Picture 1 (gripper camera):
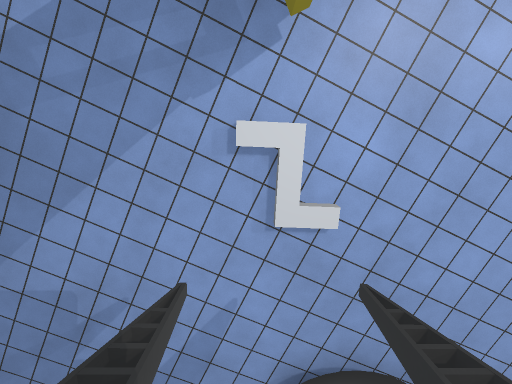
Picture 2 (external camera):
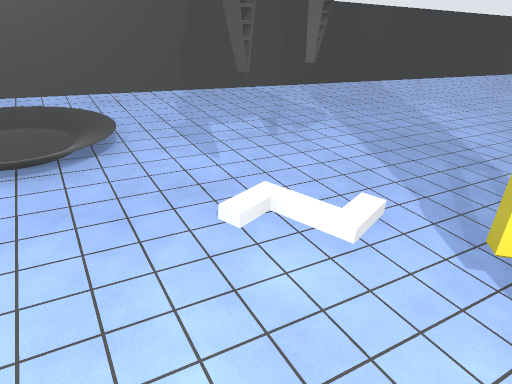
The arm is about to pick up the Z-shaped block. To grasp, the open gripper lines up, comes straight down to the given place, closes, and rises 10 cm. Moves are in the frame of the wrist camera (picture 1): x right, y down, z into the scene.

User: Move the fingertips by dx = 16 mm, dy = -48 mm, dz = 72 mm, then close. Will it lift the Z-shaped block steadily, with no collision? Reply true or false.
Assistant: true

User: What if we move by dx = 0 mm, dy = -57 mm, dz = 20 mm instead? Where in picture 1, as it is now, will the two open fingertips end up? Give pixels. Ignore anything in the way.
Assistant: [198, 163] and [341, 165]

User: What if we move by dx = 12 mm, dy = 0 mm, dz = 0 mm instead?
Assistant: [214, 289] and [386, 290]

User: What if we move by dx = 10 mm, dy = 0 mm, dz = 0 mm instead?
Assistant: [210, 287] and [382, 289]

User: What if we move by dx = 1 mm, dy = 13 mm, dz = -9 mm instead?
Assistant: [183, 331] and [373, 332]

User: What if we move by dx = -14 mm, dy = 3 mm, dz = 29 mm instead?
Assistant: [178, 272] and [311, 273]

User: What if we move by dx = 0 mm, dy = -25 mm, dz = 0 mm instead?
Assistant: [186, 231] and [359, 233]
